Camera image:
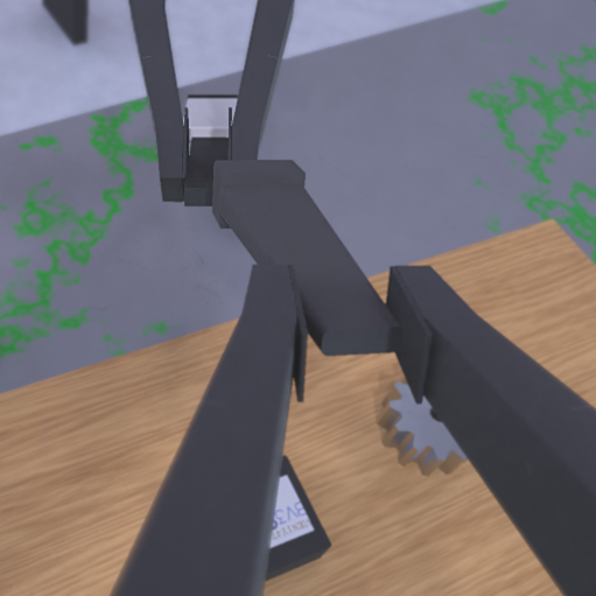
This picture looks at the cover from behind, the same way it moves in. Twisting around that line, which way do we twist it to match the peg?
Counterclockwise.

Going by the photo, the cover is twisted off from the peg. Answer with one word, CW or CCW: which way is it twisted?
CW

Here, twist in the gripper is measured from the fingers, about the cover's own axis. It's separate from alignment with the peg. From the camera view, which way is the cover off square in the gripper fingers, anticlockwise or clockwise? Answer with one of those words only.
clockwise

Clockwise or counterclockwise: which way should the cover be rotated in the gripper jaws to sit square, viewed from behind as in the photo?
Counterclockwise

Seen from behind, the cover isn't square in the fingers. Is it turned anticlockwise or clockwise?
clockwise

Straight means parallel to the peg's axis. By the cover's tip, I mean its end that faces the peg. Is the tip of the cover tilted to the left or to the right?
The tip is tilted to the left.

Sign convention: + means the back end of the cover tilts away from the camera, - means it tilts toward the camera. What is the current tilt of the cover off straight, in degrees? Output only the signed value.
-2

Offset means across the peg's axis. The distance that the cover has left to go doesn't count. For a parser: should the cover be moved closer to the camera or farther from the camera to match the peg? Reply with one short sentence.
It should be moved farther from the camera.

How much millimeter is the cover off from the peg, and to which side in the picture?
11 mm to the right

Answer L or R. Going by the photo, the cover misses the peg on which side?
R

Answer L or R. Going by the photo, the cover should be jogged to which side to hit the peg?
L
